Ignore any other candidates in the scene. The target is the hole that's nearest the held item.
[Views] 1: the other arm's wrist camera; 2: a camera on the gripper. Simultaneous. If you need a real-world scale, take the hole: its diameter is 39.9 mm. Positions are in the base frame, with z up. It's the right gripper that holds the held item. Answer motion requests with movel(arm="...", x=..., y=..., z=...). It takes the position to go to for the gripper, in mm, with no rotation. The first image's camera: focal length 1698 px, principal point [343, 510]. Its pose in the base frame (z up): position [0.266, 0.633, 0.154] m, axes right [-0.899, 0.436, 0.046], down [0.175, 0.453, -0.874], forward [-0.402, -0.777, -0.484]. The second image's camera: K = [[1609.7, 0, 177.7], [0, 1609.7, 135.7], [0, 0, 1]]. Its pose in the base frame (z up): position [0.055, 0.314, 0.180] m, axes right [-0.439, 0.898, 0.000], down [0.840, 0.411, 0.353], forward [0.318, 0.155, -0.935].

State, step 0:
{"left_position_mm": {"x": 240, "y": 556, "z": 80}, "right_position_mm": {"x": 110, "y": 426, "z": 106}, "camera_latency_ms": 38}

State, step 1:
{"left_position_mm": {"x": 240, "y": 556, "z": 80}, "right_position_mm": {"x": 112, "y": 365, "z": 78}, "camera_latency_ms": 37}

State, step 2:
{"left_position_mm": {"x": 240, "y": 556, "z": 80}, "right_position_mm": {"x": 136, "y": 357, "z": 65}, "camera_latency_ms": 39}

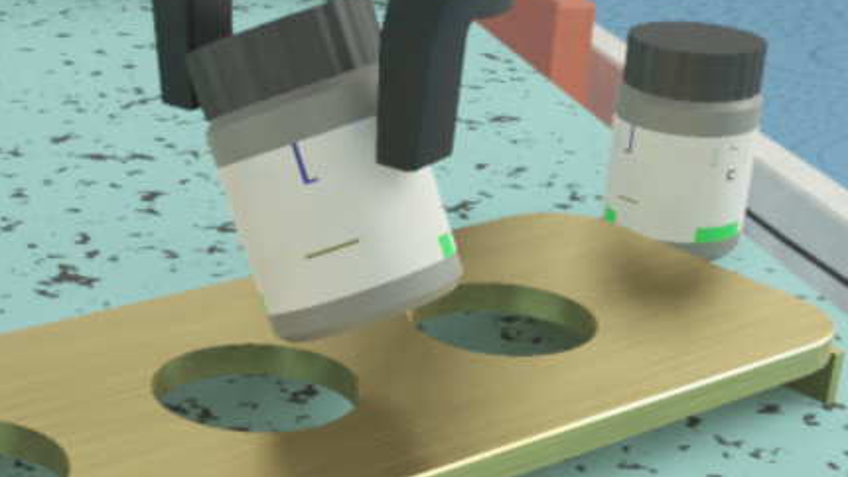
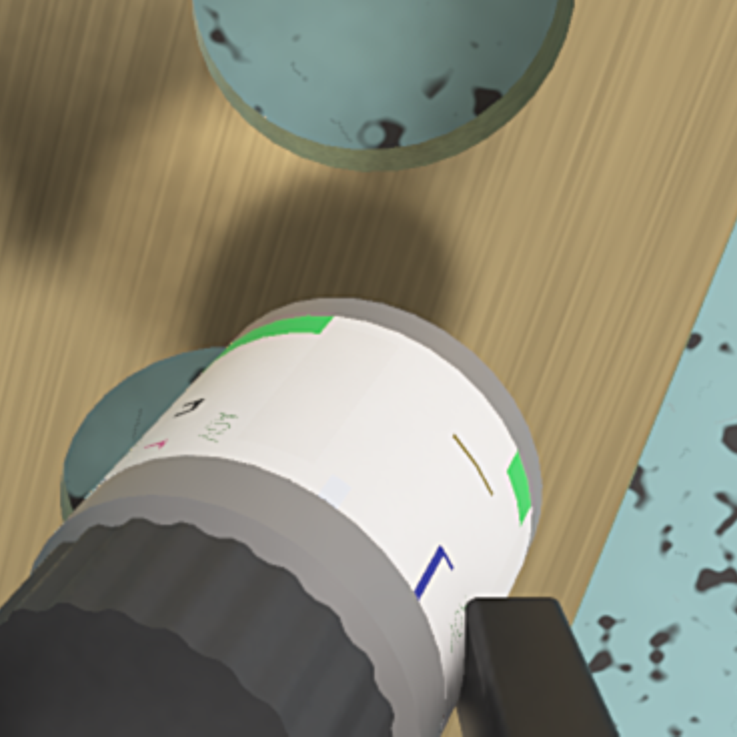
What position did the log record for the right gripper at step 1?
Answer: {"x": 112, "y": 365, "z": 78}
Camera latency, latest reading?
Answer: 39 ms
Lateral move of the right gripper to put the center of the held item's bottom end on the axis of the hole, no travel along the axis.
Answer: movel(arm="right", x=156, y=351, z=65)
